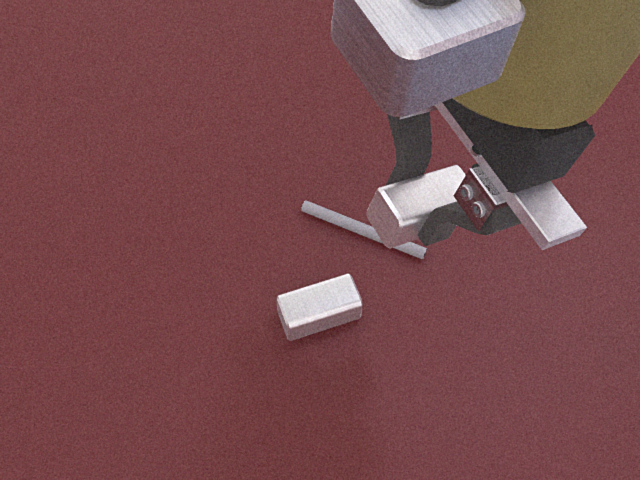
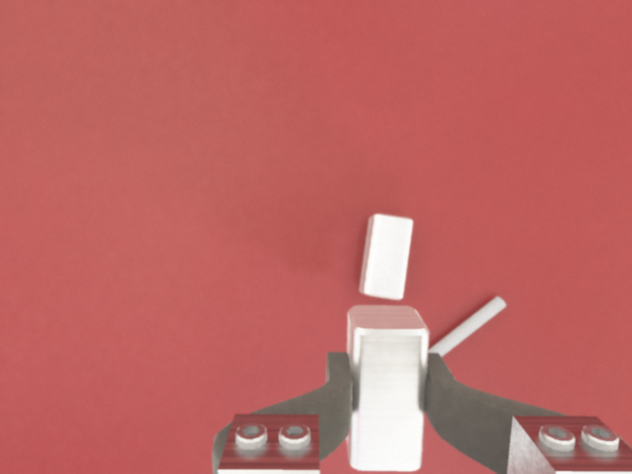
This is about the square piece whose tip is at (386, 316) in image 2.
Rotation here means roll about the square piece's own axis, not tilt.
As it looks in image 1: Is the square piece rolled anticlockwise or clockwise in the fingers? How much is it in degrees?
0 degrees
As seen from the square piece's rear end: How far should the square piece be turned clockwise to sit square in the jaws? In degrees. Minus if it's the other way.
0
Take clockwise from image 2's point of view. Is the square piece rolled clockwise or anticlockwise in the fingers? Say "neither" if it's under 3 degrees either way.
neither
